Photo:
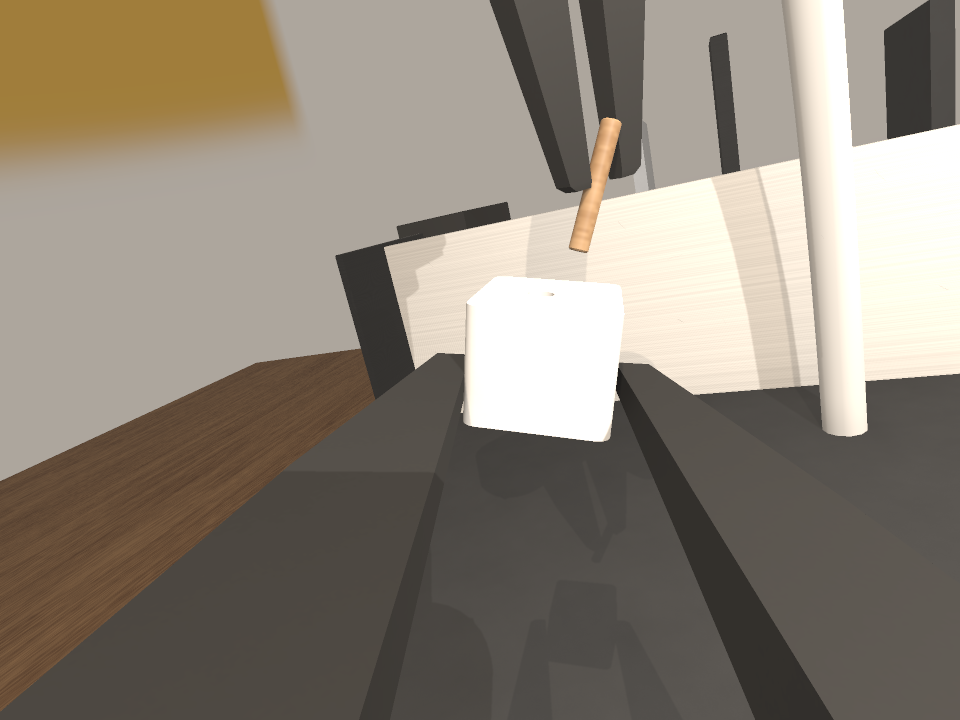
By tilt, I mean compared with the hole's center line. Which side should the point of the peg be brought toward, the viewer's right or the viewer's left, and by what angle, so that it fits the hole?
The viewer's right, 10°
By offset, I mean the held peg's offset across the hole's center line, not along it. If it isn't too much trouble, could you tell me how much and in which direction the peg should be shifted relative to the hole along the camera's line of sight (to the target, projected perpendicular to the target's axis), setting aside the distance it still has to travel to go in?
33.3 mm toward the camera
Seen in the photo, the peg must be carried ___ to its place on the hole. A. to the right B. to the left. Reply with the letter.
B
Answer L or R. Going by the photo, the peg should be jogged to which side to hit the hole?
L
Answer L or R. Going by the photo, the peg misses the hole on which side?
R
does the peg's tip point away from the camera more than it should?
no
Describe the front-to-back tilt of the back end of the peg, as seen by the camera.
Leaning away from the camera
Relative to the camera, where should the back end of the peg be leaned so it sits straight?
Toward the camera
